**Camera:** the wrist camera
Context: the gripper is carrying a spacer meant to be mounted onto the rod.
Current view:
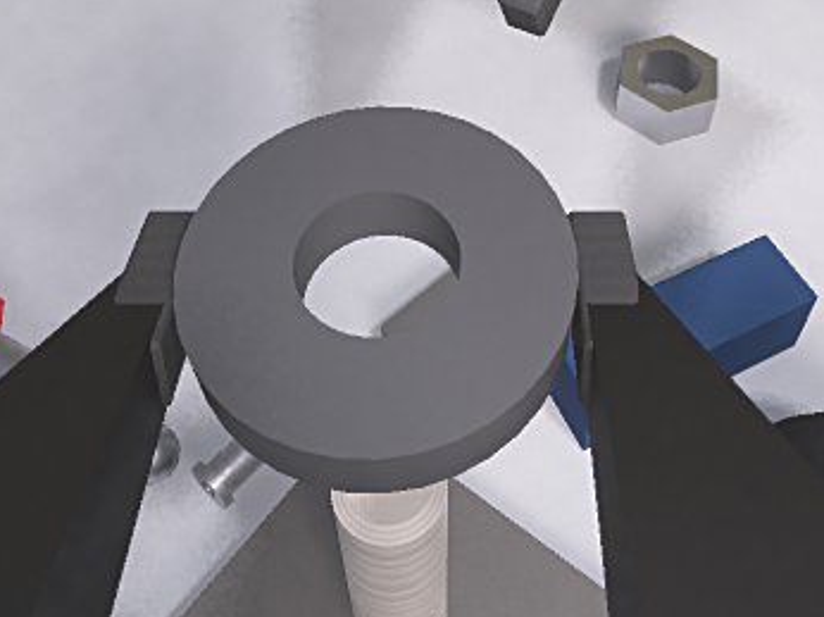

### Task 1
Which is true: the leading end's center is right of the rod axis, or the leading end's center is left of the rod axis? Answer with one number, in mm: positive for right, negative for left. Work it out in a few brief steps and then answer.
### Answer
Leading end at (382, 302), rod at (389, 480)
Gap along the axis ≈ 44.8 mm
Pushed straight on, it lands at (395, 479)
Its miss has a component of 6.8 px right
Scale that way ≈ 7.43 px/mm
Offset = 6.8 / 7.43 = 0.9 mm
Final answer: 0.9

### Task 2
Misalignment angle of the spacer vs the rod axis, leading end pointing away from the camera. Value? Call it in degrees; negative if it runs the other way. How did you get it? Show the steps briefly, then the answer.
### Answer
If it were straight, the spacer would be seen about 32° from end-on
It's seen about 30° from end-on
Its rear end leans 32 - 30 = 2° toward the camera, so its leading end points away from the camera
Final answer: 2
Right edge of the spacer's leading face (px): (568, 281)
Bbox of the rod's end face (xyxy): [344, 437, 433, 525]
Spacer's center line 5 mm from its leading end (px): (379, 277)
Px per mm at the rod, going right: 7.4
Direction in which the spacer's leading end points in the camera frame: [0.00, 0.67, 0.74]
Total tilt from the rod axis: 2°
